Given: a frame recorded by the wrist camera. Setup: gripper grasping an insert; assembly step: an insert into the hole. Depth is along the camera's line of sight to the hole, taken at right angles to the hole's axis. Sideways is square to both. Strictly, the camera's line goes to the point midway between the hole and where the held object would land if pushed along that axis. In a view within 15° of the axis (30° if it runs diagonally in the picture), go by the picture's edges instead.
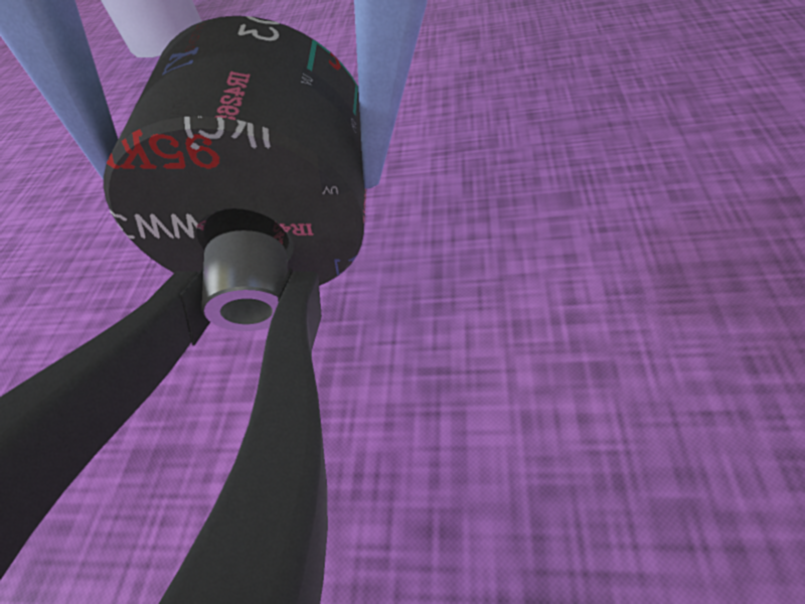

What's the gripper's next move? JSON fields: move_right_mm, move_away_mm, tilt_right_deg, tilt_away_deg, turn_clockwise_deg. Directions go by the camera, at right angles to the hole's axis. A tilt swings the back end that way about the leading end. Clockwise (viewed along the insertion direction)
{"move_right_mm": -0.9, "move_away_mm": -2.4, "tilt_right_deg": -10, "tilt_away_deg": 1, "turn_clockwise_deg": 0}

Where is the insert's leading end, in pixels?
(246, 256)

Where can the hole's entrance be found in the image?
(245, 242)

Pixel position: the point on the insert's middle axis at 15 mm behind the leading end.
(246, 303)

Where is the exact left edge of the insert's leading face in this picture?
(204, 251)

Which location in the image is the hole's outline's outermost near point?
(252, 214)

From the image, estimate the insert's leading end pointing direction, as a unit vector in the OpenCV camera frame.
[-0.16, -0.84, 0.51]

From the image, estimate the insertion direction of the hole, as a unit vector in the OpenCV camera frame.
[0.00, -0.82, 0.57]

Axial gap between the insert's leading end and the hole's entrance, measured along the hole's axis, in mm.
3 mm

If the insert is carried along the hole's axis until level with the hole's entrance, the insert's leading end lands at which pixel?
(248, 248)

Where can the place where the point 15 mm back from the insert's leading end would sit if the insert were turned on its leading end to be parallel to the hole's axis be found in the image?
(235, 302)
